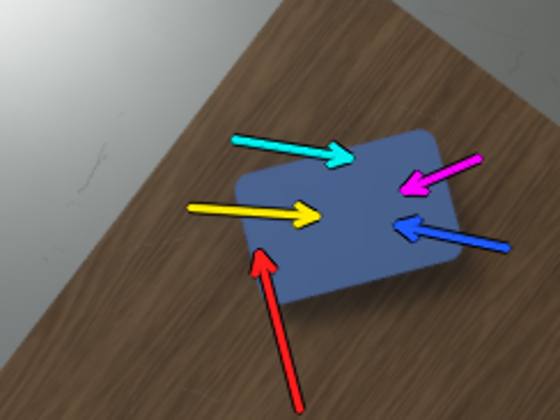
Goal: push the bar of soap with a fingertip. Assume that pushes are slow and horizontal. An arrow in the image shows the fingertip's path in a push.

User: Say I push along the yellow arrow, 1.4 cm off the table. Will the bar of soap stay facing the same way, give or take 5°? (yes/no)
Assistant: yes
